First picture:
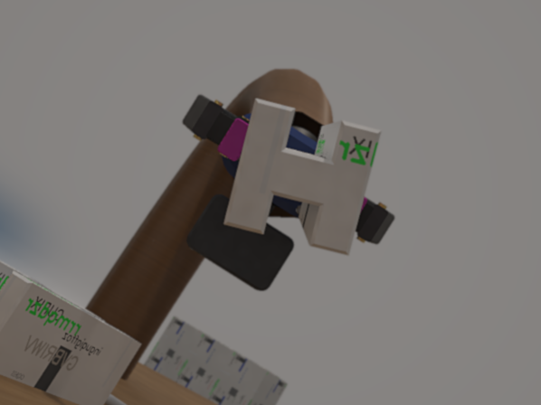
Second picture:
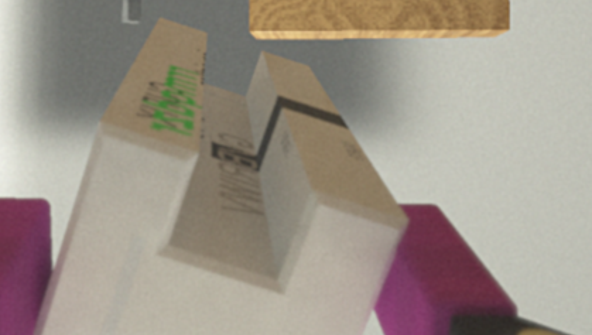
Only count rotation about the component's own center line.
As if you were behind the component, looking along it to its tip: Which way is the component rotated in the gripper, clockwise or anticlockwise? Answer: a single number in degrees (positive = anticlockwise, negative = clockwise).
-17.7
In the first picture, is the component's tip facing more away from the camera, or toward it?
Toward
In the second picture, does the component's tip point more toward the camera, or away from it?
Away
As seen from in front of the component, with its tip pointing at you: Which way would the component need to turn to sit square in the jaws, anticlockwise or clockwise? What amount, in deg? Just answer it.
Clockwise, 17.7°
